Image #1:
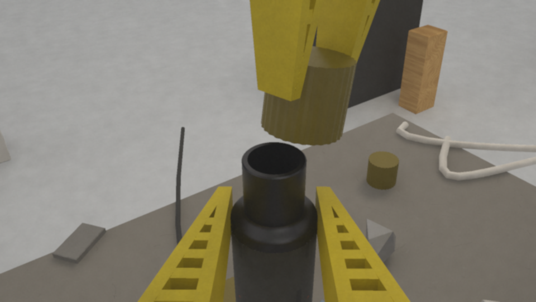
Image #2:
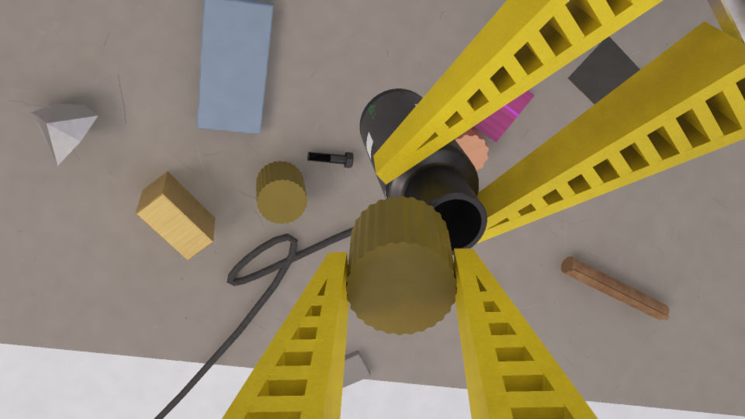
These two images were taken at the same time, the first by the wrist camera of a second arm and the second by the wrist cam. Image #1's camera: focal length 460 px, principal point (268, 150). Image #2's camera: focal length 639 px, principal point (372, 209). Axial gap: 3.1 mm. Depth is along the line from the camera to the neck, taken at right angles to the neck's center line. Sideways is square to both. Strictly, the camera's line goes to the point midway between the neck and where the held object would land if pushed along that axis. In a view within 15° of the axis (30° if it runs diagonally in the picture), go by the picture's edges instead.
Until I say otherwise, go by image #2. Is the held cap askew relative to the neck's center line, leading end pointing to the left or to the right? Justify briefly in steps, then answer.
Leading end at (399, 240)
20 mm back along its center line: (401, 283)
If it were straight, that would be at (416, 283)
The difference has a component of 14.2 px to the left
At about 4.34 px/mm, that's 14.2 / 4.34 = 3.3 mm
Its back end leans asin(3.3 / 20) = 9° that way, so its leading end points to the right
Final answer: right
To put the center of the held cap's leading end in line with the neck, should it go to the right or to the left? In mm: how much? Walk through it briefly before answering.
Leading end at (399, 240), neck at (453, 225)
Gap along the axis ≈ 3.1 mm
Pushed straight on, it lands at (397, 234)
Its miss has a component of 53.9 px to the left
Scale that way ≈ 3.81 px/mm
Offset = 53.9 / 3.81 = 14.1 mm
Final answer: 14.1 mm right
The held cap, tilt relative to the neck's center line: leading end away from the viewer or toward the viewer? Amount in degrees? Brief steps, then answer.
Leading end at (399, 240)
20 mm back along its center line: (401, 283)
If it were straight, that would be at (416, 283)
The difference has a component of 5.6 px toward the viewer
At about 3.54 px/mm, that's 5.6 / 3.54 = 1.6 mm
Its back end leans asin(1.6 / 20) = 5° that way, so its leading end points away from the viewer
Final answer: 5° away
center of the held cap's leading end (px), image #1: (301, 128)
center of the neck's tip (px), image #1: (274, 158)
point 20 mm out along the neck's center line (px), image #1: (274, 96)
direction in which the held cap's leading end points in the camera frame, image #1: [-0.11, 0.90, 0.43]
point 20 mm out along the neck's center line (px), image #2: (475, 266)
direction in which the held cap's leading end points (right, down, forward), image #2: [0.02, -0.46, 0.89]
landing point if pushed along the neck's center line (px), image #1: (301, 136)
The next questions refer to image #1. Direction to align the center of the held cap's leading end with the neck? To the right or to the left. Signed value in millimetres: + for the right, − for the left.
-8.0
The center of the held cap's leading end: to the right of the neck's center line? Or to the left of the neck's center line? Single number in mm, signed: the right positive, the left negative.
8.0
